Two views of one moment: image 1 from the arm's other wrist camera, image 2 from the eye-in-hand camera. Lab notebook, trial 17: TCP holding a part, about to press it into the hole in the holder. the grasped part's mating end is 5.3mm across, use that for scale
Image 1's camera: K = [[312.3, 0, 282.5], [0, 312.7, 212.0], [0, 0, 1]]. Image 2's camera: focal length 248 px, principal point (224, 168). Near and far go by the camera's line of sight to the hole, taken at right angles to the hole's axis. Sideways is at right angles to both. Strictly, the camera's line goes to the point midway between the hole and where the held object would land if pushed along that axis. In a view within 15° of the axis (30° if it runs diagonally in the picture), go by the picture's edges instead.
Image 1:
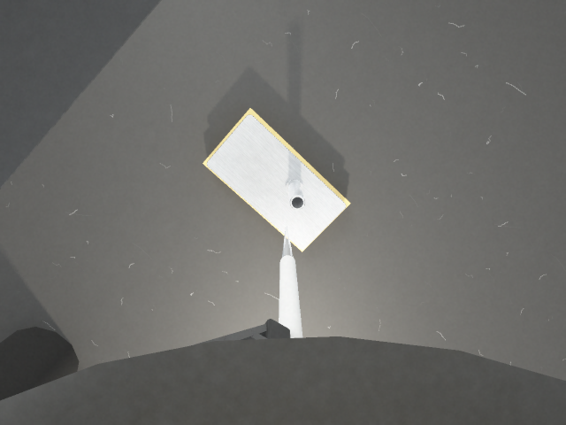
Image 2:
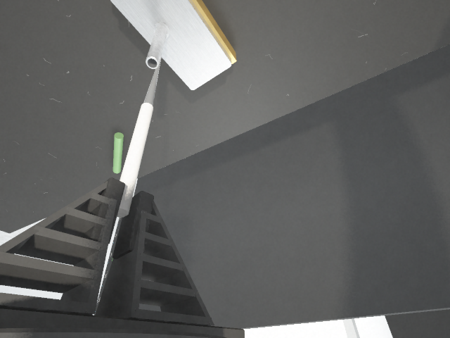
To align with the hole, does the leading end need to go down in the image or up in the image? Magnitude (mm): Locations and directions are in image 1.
12.1 mm up
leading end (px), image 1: (286, 226)
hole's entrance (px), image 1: (297, 202)
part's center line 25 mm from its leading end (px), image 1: (286, 239)
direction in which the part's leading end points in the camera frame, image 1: [0.00, -0.24, 0.97]
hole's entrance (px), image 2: (152, 63)
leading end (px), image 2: (160, 57)
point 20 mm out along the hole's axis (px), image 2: (147, 78)
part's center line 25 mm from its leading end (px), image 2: (155, 77)
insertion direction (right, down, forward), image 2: [-0.03, -0.78, 0.62]
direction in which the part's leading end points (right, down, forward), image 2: [-0.03, -0.78, 0.62]
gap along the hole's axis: 11.2 mm
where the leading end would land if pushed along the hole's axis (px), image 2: (162, 49)
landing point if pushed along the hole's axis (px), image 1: (286, 221)
